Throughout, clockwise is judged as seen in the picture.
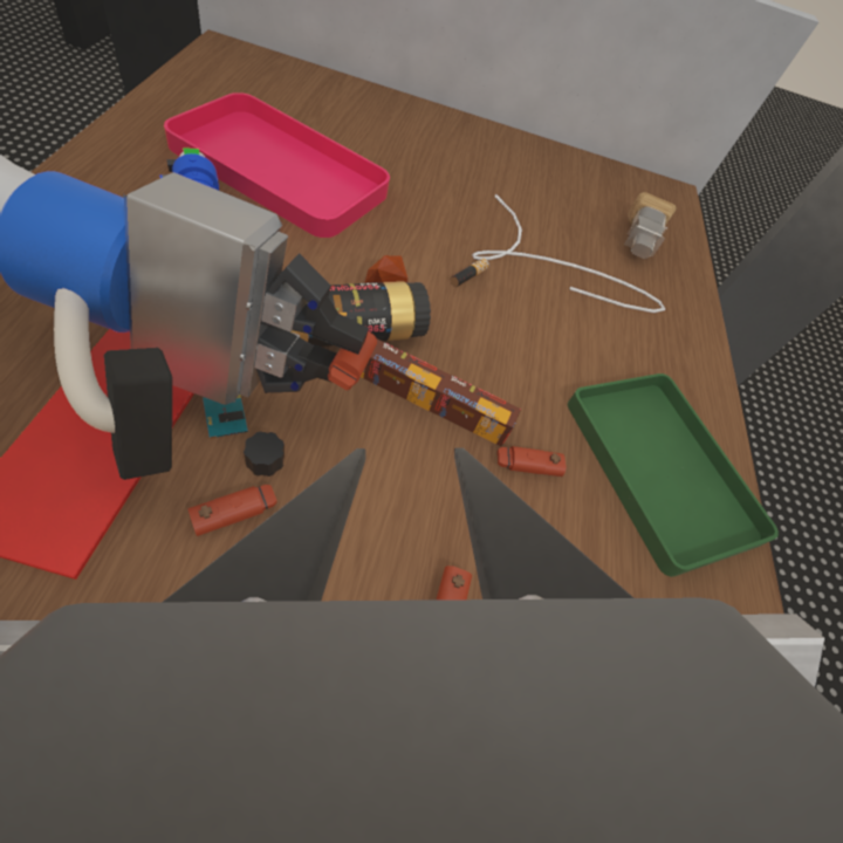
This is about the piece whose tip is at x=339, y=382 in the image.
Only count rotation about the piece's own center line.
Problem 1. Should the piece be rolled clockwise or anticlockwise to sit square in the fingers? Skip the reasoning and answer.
Anticlockwise
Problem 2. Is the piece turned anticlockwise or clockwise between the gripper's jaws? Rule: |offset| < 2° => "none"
Clockwise
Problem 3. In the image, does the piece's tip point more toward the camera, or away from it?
Toward
